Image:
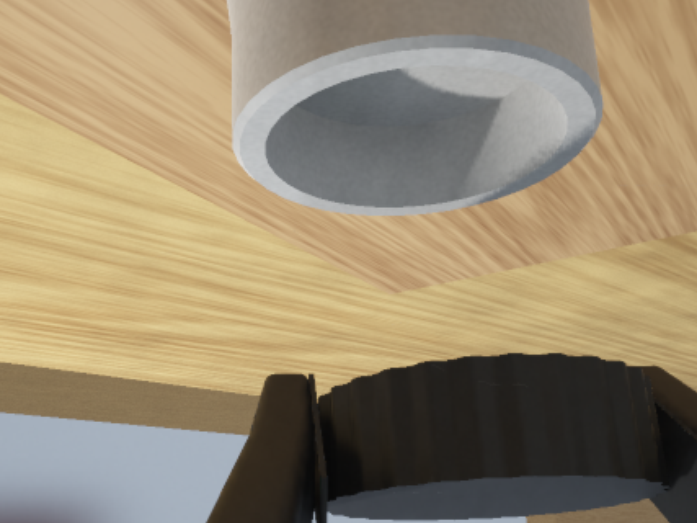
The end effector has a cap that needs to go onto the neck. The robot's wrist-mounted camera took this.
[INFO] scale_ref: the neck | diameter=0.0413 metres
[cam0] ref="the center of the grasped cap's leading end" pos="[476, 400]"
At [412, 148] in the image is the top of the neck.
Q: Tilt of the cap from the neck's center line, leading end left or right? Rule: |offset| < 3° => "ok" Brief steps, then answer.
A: Leading end at [476, 400]
10 mm back along its center line: [483, 468]
If it were straight, that would be at [482, 468]
The difference has a component of 1.5 px right
At about 7.11 px/mm, that's 1.5 / 7.11 = 0.2 mm
Its back end leans asin(0.2 / 10) = 1° that way, so its leading end points left
Answer: ok
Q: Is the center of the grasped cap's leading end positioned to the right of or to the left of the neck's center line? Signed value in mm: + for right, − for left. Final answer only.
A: 5.5
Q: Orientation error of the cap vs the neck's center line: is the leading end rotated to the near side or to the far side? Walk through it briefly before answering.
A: If it were straight, the cap would be seen about 80° from end-on
It's seen about 77° from end-on
Its back end leans 80 - 77 = 3° to the near side, so its leading end points to the far side
Answer: Far side
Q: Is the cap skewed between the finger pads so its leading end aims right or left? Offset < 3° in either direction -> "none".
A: none
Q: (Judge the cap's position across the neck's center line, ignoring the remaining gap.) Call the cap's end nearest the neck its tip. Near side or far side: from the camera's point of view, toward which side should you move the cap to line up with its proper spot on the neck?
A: Near side
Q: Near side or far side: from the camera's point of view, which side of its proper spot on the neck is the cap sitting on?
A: Far side
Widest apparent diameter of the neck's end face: 356 px
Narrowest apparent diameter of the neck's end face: 163 px
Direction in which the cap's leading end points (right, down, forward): [-0.03, -0.94, 0.35]
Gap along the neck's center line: 22.7 mm
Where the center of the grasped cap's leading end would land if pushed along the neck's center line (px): [463, 255]
